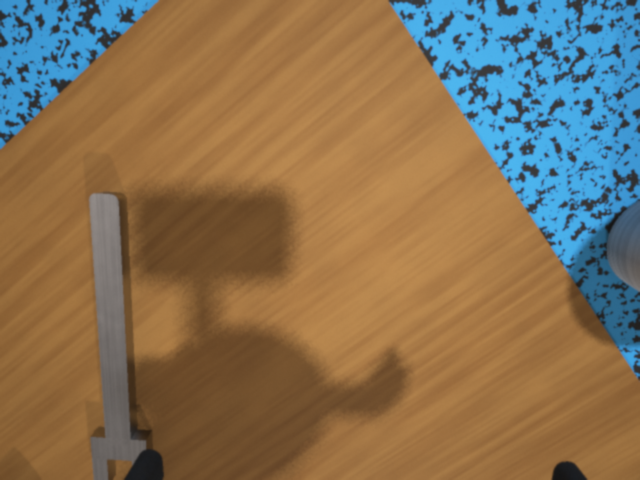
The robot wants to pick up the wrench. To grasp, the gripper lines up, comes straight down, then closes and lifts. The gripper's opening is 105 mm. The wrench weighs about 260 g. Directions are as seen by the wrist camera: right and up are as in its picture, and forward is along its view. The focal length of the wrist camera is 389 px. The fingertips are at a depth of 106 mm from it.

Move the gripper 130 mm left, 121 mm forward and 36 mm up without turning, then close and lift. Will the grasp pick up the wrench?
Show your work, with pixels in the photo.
Open fingertips: [25, 283] and [203, 287]
Their height above the table: 5 mm
Way in: clear.
The fingers overlap it by 4 mm from their tips.
Width at the pads: 15 mm
Once gripped, the pads press on it head-on.
Weight: about 260 g
Center of mass: [117, 363], 51 mm horizontally from the middle of where it's gripped
The pads can hold that.
Answer: Yes
